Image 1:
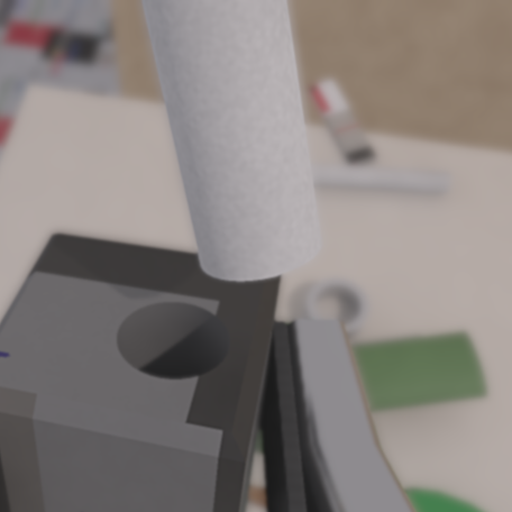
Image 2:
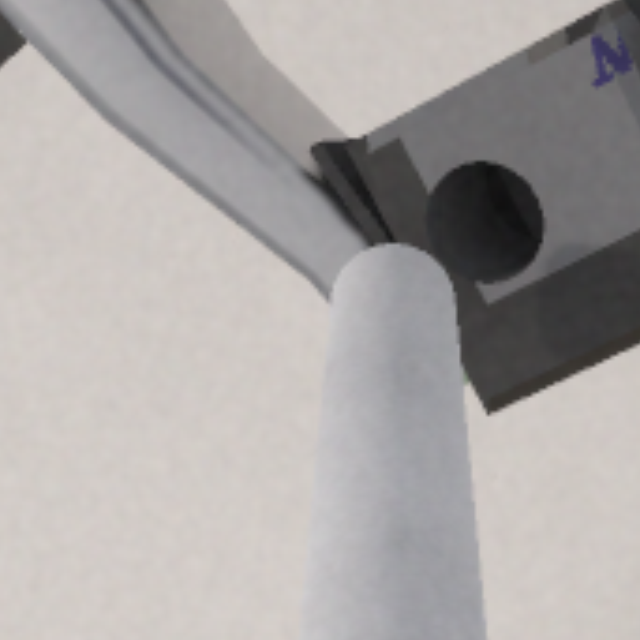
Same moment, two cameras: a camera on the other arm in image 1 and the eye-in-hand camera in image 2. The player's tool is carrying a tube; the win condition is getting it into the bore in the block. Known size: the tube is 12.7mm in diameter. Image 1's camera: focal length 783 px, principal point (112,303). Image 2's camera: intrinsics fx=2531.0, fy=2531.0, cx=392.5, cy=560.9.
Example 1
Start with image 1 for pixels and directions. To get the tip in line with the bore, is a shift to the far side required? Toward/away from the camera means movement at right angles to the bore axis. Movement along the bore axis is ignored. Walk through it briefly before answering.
Image 1: tip at (260,251), bore at (173,338)
Image 2: tip at (392,305), bore at (484,223)
Let g be the gap along the axis, d the offset away from image 1's camera, and s the offset to the right in image 1
s ≈ 8.7 mm
In image 1 it looks 9.4 mm out along the axis: 0.73 g + 0.68 d - 0.04 s = 9.4
In image 2 it looks 1.5 mm across the axis (down is positive): 1.0 d = 1.5
Solving: g = 12.0 mm, d = 1.5 mm
=> no
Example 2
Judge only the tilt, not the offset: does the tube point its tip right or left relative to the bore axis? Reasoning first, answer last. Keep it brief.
Tip at (260,251)
20 mm back along its center line: (224,60)
If it were straight, that would be at (282,68)
The difference has a component of 57.6 px left
At about 11.17 px/mm, that's 57.6 / 11.17 = 5.2 mm
Its tail end leans asin(5.2 / 20) = 15° that way, so its tip points right
=> right
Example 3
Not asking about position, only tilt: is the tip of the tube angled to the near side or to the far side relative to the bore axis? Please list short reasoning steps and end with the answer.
If it were straight, the tube would be seen about 54° from end-on
It's seen about 65° from end-on
Its tail end leans 65 - 54 = 11° to the far side, so its tip points to the near side
=> near side
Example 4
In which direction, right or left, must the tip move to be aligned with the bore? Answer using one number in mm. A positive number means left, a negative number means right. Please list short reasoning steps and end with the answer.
Tip at (260,251), bore at (173,338)
Gap along the axis ≈ 12.0 mm
Pushed straight in, it lands at (249,336)
Its miss has a component of 76.4 px right
Scale that way ≈ 8.81 px/mm
Offset = 76.4 / 8.81 = 8.7 mm
=> 8.7
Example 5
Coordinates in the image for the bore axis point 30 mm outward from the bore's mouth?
(181,93)
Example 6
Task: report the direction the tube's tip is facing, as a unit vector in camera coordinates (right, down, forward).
[0.25, 0.86, 0.44]
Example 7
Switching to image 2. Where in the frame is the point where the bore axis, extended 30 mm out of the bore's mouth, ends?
(392,288)
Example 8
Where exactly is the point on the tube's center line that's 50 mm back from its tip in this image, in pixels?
(392,451)
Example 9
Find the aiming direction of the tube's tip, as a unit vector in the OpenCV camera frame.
[0.00, -0.34, 0.94]
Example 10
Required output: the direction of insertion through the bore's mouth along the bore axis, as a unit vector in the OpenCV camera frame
[0.32, -0.32, 0.89]
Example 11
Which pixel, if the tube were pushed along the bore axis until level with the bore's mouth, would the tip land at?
(429,278)
